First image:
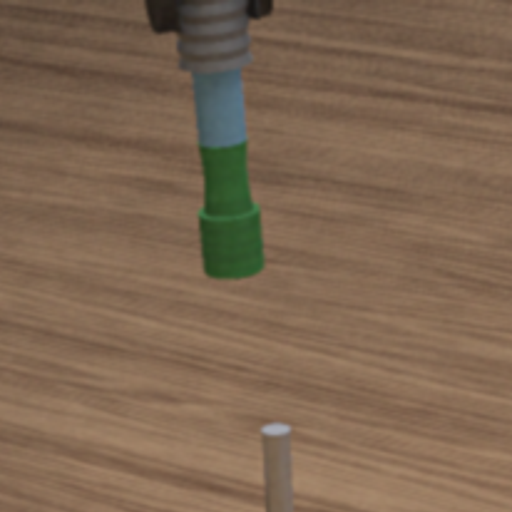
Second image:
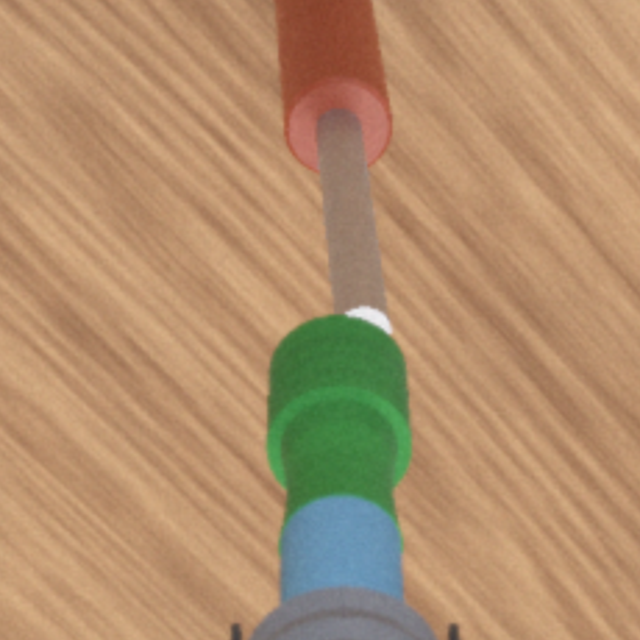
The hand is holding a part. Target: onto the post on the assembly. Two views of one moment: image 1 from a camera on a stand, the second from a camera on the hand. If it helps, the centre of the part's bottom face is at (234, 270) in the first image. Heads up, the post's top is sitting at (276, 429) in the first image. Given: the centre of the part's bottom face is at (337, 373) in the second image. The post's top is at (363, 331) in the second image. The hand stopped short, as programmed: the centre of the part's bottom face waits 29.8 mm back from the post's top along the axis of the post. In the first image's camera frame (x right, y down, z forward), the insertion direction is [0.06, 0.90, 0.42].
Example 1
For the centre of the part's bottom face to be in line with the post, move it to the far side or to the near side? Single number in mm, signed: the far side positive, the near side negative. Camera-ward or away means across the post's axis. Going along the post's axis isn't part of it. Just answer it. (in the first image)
-11.5

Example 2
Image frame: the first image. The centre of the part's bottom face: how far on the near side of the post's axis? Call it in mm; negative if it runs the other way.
-11.5

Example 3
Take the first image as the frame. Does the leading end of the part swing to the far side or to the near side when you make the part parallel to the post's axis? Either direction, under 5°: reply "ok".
ok

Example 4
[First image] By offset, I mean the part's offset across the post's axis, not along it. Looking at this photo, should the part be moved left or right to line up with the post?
It should be moved right.

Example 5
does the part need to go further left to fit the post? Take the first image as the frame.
no
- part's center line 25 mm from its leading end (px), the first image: (223, 148)
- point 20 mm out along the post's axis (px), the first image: (271, 334)
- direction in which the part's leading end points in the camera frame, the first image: [0.10, 0.90, 0.43]
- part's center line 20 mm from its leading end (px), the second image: (340, 498)
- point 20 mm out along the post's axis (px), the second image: (375, 435)
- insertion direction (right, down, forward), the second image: [-0.05, -0.47, 0.88]
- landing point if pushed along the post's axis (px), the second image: (322, 222)
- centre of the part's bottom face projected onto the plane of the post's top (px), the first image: (241, 409)
